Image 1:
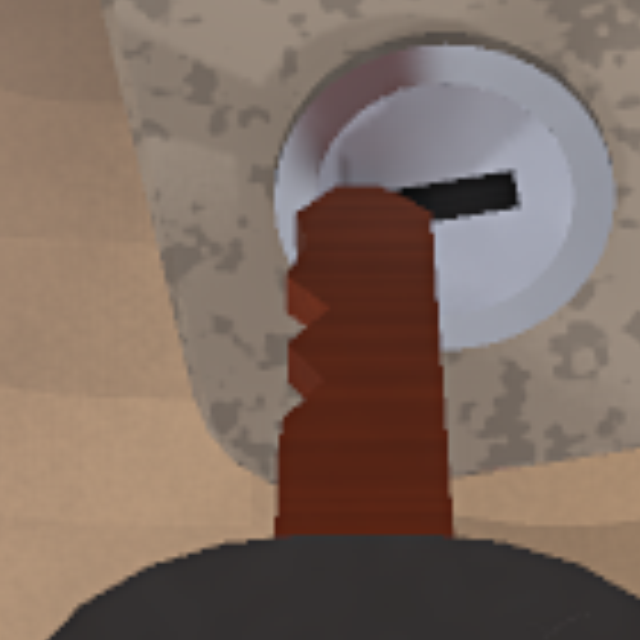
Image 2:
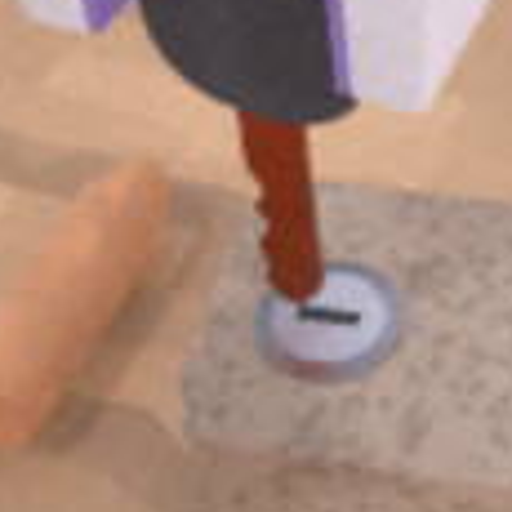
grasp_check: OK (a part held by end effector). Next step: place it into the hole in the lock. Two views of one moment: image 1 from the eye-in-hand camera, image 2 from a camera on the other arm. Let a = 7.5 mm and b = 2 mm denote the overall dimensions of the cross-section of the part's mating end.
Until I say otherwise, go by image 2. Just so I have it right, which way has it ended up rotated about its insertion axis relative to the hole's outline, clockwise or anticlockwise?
Clockwise
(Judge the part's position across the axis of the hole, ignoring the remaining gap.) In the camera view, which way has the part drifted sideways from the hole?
To the left
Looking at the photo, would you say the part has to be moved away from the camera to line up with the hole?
No
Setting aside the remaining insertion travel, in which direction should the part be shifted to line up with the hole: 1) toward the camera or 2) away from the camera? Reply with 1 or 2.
1
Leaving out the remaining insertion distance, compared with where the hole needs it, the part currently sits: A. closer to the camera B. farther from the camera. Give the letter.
B
